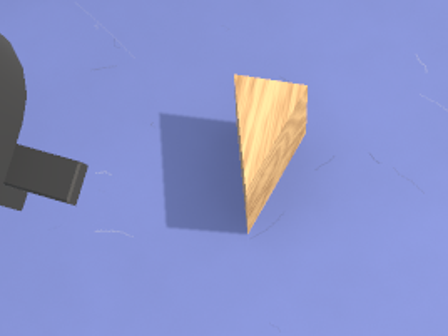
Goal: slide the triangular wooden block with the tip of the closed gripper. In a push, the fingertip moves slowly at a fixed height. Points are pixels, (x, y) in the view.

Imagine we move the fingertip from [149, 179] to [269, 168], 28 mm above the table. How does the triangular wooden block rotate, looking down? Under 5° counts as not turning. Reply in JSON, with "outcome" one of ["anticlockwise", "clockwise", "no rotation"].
{"outcome": "anticlockwise"}
